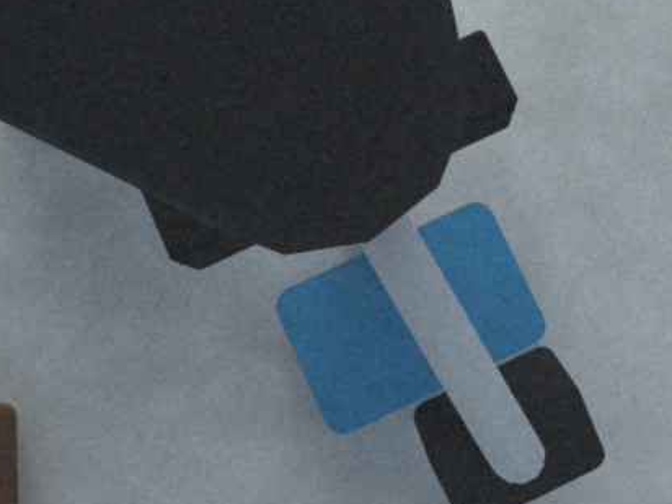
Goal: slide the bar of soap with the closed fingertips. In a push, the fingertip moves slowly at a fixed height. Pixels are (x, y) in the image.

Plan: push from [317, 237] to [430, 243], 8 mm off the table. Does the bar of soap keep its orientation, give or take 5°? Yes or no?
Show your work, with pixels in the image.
In the image, it goes mostly right.
The center of mass is at [411, 317].
The push's line passes above the center of mass.
Pushing right, above the center of mass, turns it clockwise.
Answer: No
